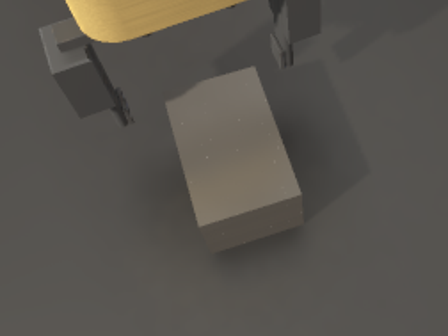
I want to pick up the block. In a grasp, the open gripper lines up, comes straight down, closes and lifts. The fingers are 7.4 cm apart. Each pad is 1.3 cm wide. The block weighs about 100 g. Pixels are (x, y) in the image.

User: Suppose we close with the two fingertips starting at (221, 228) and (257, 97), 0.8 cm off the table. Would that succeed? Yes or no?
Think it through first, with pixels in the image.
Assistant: Way in: a finger hits the block at (254, 66).
Answer: No
